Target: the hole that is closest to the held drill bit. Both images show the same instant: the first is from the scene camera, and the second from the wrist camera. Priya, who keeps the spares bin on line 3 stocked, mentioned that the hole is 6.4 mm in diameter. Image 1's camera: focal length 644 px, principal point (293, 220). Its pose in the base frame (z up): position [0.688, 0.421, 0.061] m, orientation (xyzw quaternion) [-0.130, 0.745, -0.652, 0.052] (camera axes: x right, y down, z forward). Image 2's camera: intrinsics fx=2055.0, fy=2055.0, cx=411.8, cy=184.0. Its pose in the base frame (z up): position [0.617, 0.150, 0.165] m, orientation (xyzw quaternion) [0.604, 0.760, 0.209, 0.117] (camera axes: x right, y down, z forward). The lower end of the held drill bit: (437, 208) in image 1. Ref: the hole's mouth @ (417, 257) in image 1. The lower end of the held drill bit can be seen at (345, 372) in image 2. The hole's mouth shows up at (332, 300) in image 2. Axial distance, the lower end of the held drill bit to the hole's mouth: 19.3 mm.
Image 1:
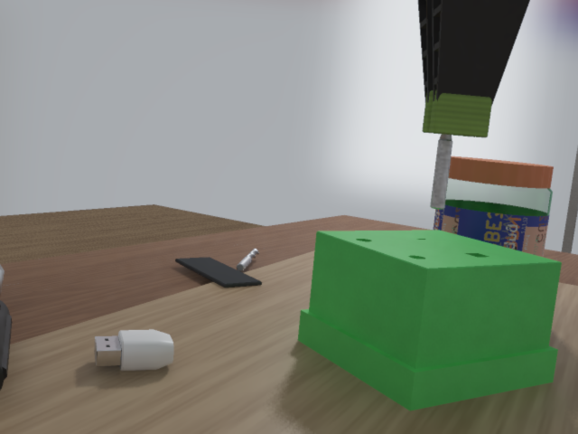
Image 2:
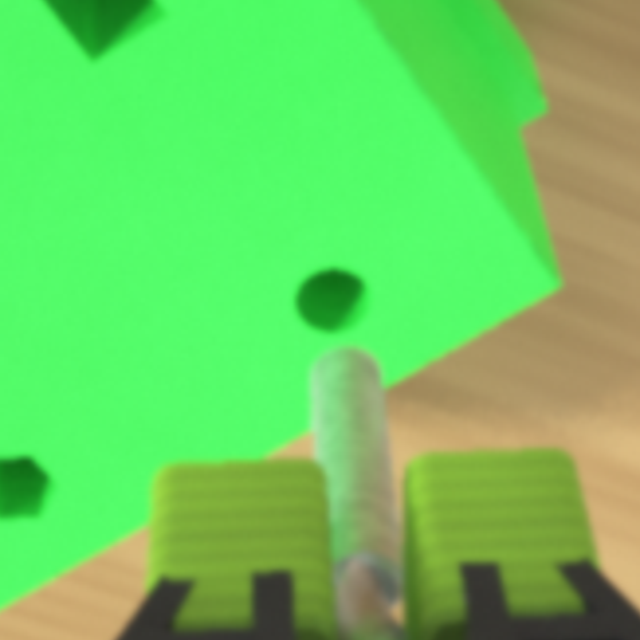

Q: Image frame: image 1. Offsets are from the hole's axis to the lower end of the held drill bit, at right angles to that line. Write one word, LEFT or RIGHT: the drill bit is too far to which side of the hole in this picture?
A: RIGHT

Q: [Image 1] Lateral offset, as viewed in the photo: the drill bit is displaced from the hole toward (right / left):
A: Right

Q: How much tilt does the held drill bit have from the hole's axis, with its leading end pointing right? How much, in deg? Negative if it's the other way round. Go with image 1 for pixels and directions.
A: 0

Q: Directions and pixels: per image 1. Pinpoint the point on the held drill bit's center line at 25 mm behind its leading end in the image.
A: (445, 141)

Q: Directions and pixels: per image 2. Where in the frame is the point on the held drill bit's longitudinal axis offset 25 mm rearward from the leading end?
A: (363, 583)

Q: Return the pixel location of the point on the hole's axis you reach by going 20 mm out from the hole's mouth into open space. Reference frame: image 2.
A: (343, 435)

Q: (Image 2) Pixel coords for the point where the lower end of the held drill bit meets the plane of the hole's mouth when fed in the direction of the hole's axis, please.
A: (335, 247)

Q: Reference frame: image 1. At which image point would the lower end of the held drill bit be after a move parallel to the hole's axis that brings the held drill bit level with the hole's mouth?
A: (430, 258)
